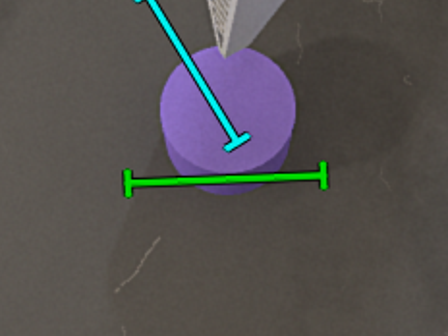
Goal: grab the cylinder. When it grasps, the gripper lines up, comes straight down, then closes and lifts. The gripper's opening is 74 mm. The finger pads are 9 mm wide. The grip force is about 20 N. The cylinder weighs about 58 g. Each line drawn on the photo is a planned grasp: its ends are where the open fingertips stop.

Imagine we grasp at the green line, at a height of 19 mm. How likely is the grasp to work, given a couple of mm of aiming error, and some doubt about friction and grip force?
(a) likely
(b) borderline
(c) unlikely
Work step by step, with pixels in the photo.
Open fingertips: (127, 183) and (323, 175)
Way in: clear.
The fingers overlap it by 13 mm from their tips.
They meet a corner or a slope.
That's too steep for friction to hold.
Answer: c
